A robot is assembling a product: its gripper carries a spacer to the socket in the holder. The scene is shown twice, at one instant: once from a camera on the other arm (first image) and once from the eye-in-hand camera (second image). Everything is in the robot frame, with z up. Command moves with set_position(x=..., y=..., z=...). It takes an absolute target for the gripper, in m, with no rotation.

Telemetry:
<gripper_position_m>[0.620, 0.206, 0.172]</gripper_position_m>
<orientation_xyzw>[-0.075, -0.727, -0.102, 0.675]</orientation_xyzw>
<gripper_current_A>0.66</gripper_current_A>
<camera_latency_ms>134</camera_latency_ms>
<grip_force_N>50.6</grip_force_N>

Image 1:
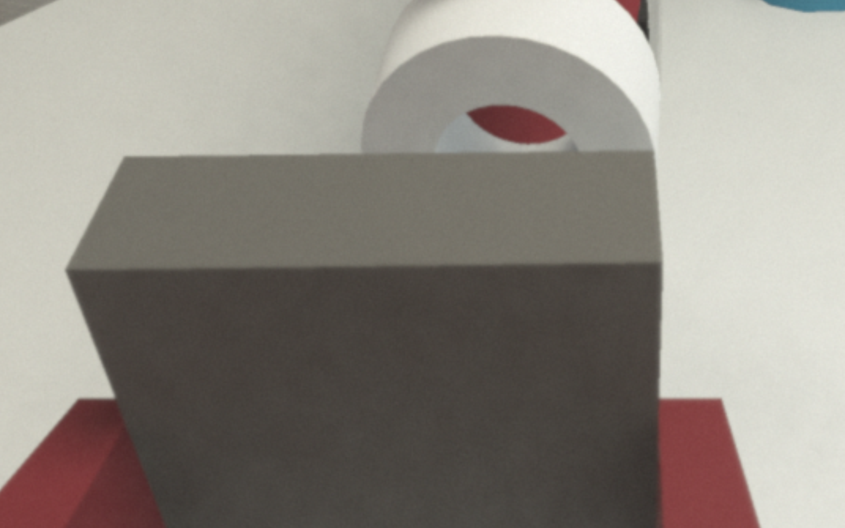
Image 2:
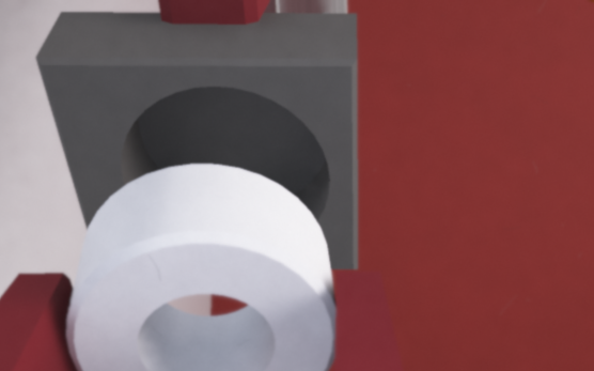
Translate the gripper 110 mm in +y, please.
set_position(x=0.620, y=0.316, z=0.172)
